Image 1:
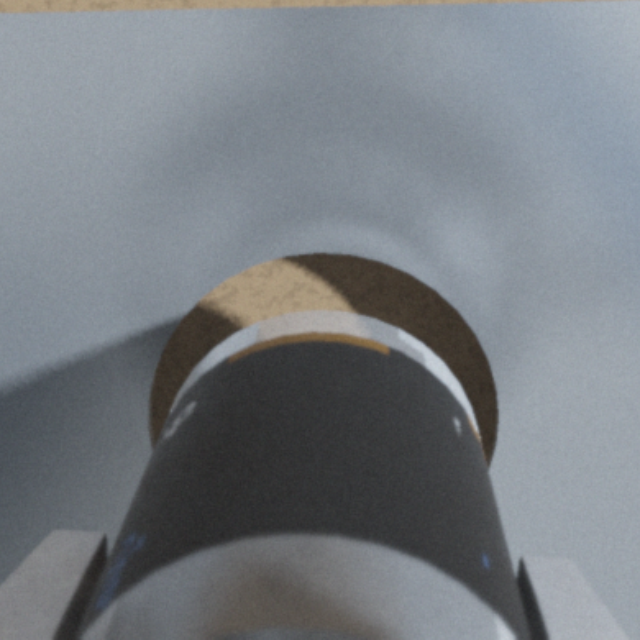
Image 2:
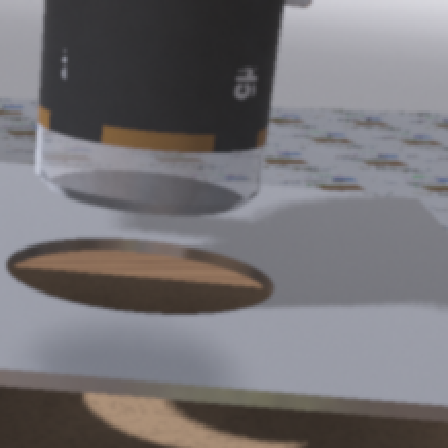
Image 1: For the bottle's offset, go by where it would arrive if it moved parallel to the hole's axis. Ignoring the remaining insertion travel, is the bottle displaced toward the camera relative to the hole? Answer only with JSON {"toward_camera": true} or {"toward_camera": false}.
{"toward_camera": true}
